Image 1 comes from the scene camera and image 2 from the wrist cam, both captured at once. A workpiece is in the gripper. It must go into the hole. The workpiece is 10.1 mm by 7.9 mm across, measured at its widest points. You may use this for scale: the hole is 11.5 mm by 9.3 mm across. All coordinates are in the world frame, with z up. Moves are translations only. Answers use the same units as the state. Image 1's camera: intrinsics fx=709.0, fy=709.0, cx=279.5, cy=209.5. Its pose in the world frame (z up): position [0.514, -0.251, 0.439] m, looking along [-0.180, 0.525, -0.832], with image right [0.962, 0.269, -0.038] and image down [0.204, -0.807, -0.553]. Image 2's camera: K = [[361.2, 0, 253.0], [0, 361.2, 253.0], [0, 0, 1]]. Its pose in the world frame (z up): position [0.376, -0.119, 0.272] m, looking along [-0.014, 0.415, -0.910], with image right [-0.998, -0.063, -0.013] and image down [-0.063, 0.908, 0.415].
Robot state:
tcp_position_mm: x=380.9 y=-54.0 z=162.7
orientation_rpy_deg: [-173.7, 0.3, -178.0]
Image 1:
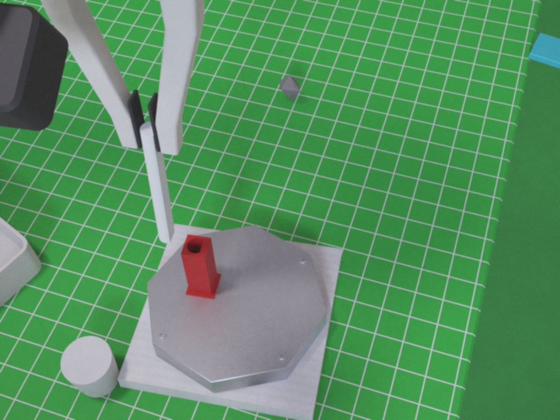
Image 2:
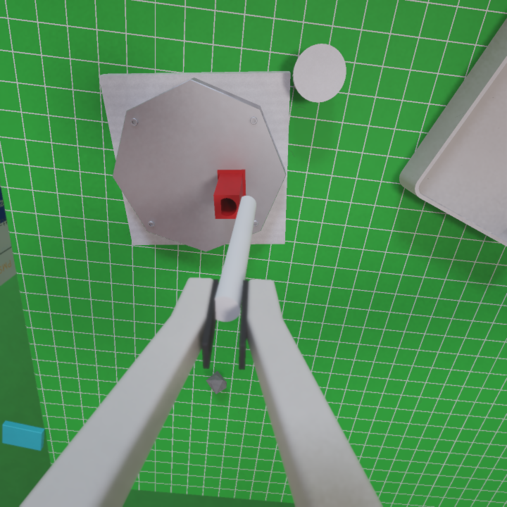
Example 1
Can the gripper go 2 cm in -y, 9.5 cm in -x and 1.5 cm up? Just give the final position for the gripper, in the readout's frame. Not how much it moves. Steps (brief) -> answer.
Now at x=380.9 y=-54.0 z=162.7
Move by x=-95.0 y=-20.0 z=15.0
x: 380.9 - 95.0 = 285.9
y: -54.0 - 20.0 = -74.0
z: 162.7 + 15.0 = 177.7
Final answer: x=285.9 y=-74.0 z=177.7
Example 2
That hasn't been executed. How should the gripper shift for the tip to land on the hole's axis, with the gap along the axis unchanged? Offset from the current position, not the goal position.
x=11.8 y=9.8 z=-0.7
